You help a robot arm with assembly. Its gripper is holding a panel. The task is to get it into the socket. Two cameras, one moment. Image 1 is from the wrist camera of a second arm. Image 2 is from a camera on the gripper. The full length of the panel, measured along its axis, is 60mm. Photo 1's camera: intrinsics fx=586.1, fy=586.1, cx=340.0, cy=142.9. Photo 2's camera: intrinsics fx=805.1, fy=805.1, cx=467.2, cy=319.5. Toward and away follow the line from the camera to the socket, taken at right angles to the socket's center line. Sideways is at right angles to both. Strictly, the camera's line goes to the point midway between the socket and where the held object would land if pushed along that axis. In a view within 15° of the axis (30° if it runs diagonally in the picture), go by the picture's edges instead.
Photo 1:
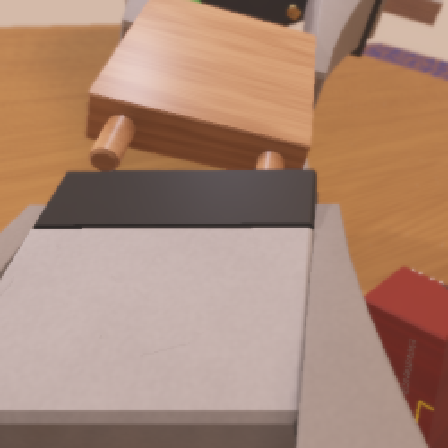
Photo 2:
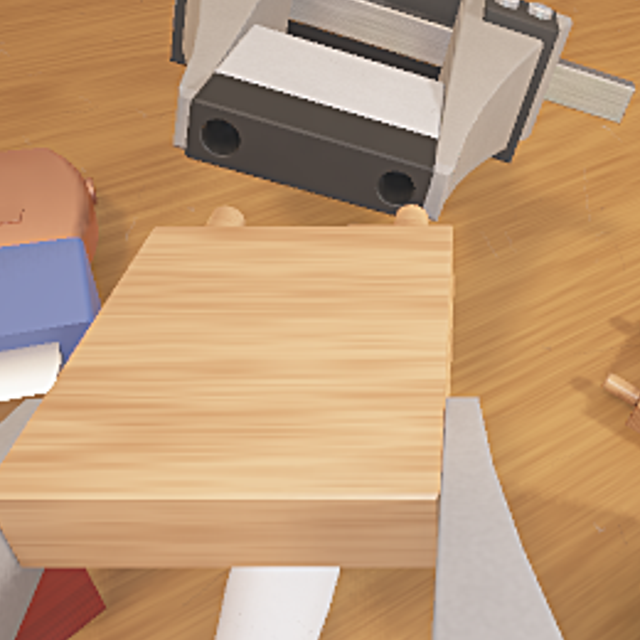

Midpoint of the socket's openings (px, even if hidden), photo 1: (196, 194)
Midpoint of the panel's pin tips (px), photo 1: (186, 180)
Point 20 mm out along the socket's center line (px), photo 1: (218, 123)
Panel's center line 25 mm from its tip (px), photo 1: (210, 104)
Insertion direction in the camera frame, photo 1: [0.00, 0.58, -0.81]
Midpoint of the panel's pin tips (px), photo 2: (320, 218)
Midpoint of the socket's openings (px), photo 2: (309, 163)
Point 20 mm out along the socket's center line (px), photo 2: (283, 226)
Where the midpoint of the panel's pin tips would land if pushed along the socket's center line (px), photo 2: (329, 193)
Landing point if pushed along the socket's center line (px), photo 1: (175, 213)
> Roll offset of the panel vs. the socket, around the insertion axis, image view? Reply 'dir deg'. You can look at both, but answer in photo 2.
ccw 17.9
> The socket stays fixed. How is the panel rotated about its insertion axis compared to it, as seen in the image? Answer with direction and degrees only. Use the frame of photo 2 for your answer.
counterclockwise 17.9 degrees
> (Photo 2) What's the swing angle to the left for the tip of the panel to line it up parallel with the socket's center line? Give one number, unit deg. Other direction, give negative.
-0.9
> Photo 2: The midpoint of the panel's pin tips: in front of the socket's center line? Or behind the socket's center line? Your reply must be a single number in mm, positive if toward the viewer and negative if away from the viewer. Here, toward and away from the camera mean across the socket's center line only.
-4
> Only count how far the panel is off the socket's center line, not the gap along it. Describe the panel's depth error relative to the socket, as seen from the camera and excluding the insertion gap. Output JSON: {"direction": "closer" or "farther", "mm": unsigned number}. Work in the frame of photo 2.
{"direction": "farther", "mm": 4}
